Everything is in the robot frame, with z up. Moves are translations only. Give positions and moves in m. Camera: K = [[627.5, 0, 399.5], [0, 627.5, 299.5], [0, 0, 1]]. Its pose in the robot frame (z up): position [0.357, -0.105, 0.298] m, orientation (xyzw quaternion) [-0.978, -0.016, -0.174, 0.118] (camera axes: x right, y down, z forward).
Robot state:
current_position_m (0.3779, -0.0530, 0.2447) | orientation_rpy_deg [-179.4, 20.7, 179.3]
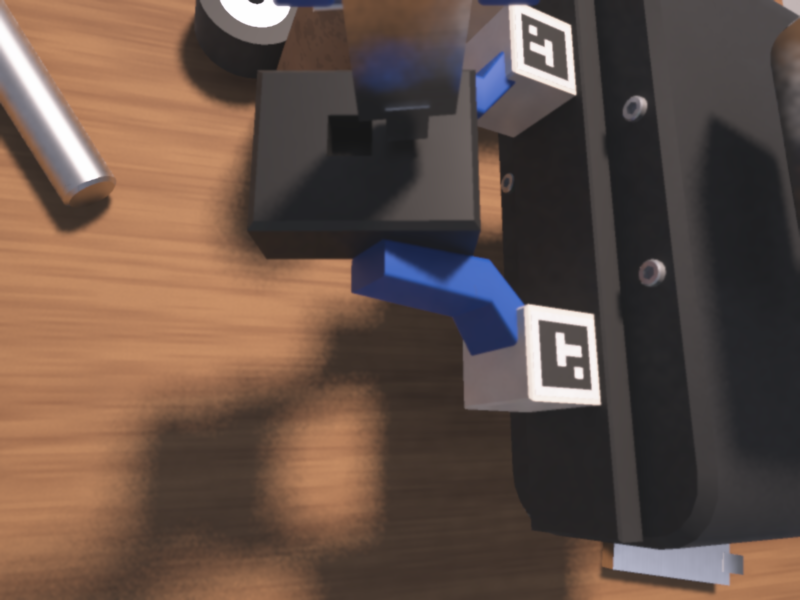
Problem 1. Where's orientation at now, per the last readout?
[-179.4, 20.7, 179.3]

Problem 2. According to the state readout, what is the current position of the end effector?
(0.3779, -0.0530, 0.2447)

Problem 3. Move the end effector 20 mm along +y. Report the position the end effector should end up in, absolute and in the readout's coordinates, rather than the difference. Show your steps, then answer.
Now at (0.3779, -0.0530, 0.2447)
Move by (0.0000, 0.0200, 0.0000)
x: 0.3779 + 0.0000 = 0.3779
y: -0.0530 + 0.0200 = -0.0330
z: 0.2447 + 0.0000 = 0.2447
Answer: (0.3779, -0.0330, 0.2447)
